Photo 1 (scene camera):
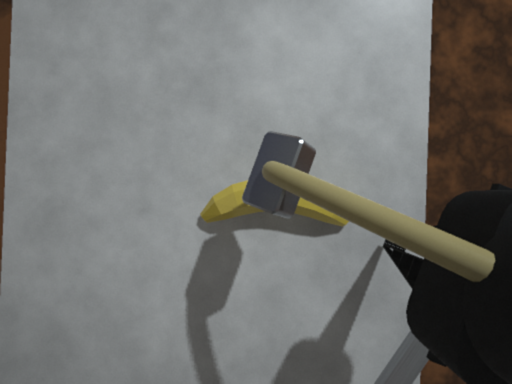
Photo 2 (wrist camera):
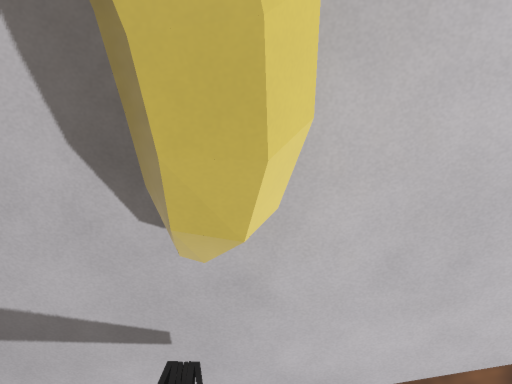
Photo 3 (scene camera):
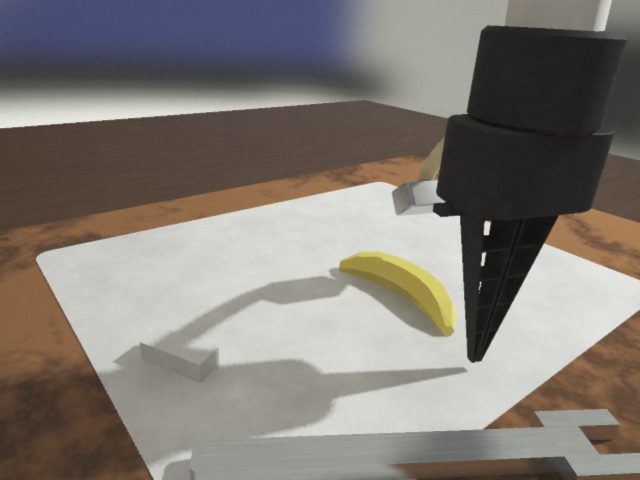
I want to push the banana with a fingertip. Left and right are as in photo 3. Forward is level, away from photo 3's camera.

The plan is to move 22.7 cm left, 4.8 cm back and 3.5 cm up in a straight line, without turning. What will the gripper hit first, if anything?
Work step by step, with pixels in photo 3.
Path of the gripper's tip: (474, 359) to (136, 348)
Height above the table: 0.8 cm to 4.3 cm
Nothing is in the way.
Answer: Nothing
